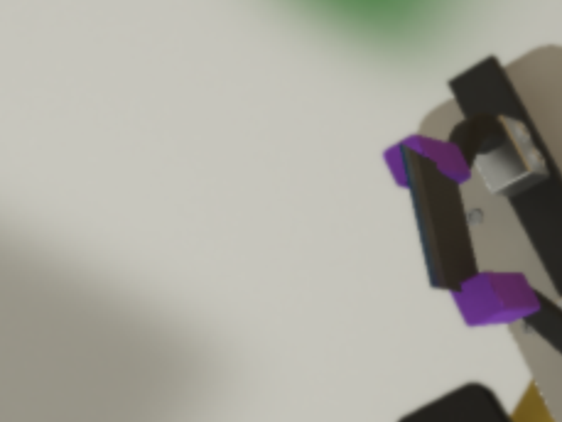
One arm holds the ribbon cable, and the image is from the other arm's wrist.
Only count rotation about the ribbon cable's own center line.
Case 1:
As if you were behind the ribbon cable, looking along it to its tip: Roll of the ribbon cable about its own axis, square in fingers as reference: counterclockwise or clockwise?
Counterclockwise

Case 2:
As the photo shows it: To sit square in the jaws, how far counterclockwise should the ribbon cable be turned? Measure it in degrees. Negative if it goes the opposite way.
14

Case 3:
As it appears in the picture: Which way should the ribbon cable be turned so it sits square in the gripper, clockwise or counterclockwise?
Counterclockwise
